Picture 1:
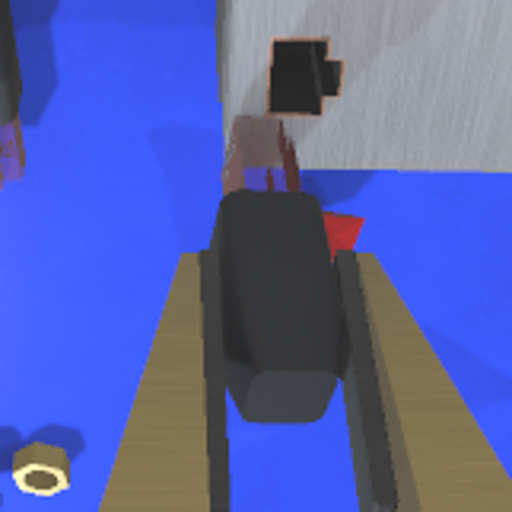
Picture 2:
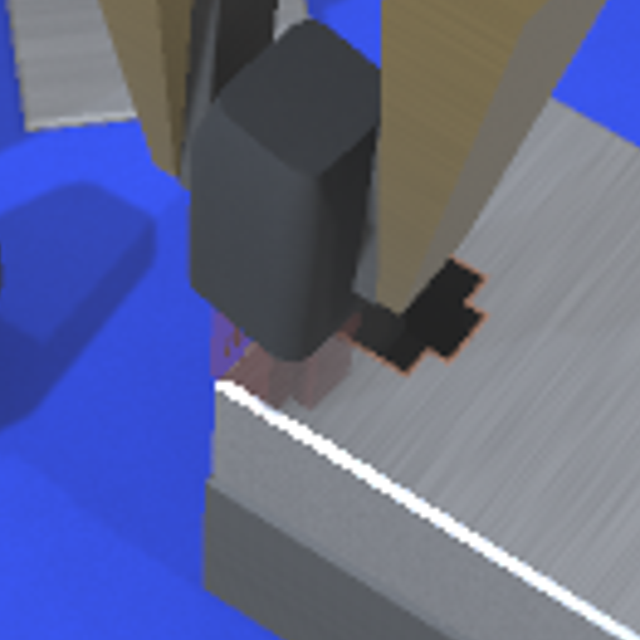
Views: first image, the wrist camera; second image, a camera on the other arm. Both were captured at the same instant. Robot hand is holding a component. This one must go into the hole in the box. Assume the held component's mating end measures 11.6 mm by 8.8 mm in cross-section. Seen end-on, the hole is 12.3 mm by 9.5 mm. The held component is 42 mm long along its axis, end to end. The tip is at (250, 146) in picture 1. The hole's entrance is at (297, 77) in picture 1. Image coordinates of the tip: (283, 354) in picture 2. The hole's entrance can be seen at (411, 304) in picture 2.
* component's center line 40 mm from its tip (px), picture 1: (287, 385)
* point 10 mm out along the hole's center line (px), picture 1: (303, 123)
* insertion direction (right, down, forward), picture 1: [0.01, -0.71, 0.70]
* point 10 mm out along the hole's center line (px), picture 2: (419, 238)
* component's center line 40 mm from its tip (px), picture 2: (308, 109)
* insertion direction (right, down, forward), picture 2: [-0.02, 0.45, 0.89]
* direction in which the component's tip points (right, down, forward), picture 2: [-0.03, 0.36, 0.93]
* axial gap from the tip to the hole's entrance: 0.7 mm
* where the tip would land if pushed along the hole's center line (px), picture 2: (282, 359)
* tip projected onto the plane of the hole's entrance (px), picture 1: (250, 142)
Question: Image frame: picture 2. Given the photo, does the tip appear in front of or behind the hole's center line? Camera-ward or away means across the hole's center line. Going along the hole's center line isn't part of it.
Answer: in front
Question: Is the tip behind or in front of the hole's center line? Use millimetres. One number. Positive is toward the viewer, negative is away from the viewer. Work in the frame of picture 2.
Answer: 6.9
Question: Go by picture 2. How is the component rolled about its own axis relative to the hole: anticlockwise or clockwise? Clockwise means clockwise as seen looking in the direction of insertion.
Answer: clockwise
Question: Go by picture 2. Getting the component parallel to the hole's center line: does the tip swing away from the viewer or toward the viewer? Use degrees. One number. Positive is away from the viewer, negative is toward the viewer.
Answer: -6
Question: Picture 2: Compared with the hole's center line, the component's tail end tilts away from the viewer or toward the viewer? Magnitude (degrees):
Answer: toward, 6°
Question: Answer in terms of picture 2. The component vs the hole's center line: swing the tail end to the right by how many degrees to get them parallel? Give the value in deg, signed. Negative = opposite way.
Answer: -1
